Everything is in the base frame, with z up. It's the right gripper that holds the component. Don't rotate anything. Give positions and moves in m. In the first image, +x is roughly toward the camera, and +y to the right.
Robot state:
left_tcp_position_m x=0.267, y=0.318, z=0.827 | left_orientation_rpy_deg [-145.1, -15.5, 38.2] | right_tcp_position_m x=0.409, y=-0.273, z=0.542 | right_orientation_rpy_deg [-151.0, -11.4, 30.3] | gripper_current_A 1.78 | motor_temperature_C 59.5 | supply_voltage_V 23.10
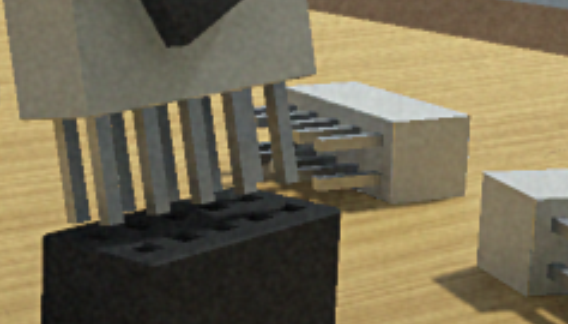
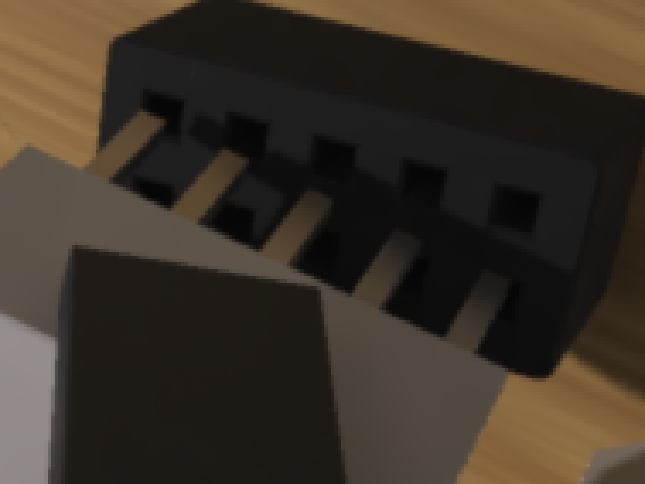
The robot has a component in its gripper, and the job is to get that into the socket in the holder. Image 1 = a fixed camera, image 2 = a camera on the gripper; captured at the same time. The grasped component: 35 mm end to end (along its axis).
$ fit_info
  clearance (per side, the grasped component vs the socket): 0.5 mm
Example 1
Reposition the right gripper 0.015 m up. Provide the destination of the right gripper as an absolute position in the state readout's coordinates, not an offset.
x=0.409, y=-0.273, z=0.557
